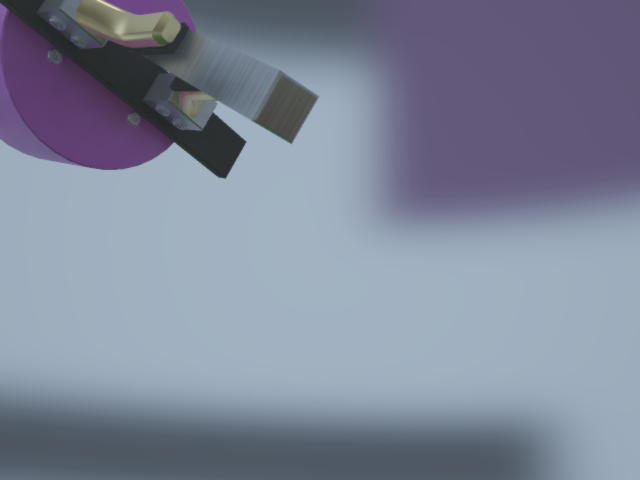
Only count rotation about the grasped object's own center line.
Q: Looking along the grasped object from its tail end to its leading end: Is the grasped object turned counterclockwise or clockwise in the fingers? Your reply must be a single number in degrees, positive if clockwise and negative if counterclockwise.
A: 10.6
